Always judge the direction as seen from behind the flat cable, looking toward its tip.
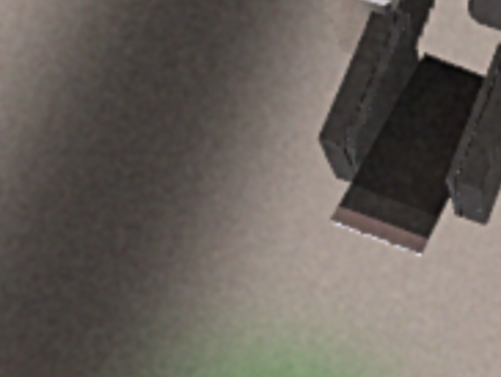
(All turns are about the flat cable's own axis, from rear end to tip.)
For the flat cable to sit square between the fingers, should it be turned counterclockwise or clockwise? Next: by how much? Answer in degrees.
Clockwise, 5.1°
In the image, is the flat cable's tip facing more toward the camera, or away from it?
Toward
